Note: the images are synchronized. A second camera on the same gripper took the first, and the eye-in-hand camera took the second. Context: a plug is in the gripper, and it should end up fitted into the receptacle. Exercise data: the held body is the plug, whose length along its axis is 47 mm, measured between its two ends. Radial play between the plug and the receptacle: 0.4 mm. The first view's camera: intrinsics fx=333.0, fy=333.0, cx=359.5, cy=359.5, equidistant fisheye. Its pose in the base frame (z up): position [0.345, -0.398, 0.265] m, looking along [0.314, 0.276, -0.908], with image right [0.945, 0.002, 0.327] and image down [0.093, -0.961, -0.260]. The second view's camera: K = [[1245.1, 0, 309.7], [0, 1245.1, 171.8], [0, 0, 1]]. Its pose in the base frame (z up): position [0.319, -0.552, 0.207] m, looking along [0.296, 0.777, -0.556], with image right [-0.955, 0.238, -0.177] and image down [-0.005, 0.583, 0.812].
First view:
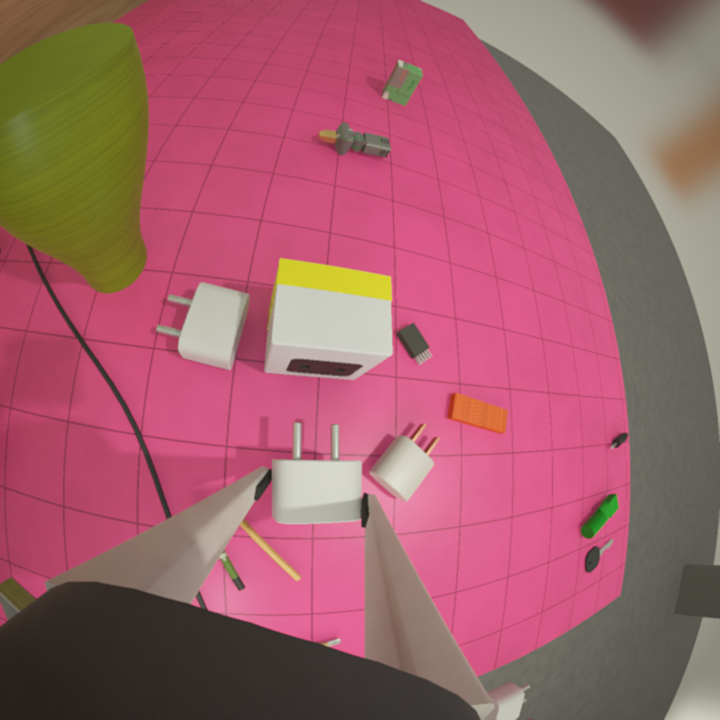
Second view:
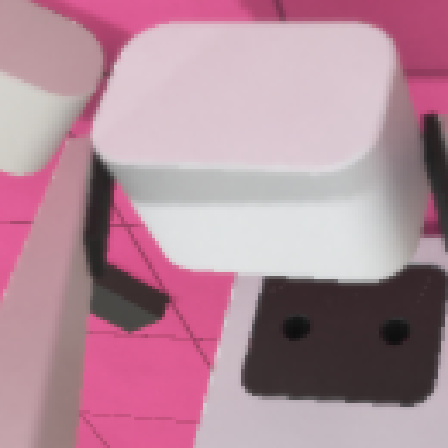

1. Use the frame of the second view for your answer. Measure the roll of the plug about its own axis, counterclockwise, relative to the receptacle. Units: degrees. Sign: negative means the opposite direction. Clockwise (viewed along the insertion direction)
-2.5
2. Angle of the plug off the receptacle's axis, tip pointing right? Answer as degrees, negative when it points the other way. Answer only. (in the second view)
1.0
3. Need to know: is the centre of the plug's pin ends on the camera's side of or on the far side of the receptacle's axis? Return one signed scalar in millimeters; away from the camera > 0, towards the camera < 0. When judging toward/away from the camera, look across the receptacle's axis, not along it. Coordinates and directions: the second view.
-5
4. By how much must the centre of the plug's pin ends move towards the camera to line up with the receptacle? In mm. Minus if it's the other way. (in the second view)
-5
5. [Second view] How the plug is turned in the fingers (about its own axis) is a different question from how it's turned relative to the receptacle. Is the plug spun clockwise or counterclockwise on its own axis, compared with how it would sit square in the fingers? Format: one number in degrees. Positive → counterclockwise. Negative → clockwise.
-16.8
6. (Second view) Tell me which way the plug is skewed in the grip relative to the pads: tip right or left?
Right
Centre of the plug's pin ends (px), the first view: (316, 423)
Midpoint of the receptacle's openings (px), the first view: (322, 368)
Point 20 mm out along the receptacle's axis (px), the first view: (321, 406)
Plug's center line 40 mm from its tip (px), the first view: (316, 505)
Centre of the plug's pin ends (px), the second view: (323, 265)
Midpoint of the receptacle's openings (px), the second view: (345, 328)
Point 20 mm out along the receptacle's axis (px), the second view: (320, 272)
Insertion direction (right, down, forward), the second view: [0.24, 0.58, 0.78]
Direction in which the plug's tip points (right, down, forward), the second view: [0.25, 0.56, 0.79]
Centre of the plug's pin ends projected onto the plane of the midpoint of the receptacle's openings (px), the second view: (359, 349)
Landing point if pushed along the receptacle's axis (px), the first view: (318, 366)
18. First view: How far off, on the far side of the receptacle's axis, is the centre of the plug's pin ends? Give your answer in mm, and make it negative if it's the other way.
-5
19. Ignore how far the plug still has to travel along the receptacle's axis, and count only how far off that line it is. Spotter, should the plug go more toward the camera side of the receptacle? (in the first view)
No
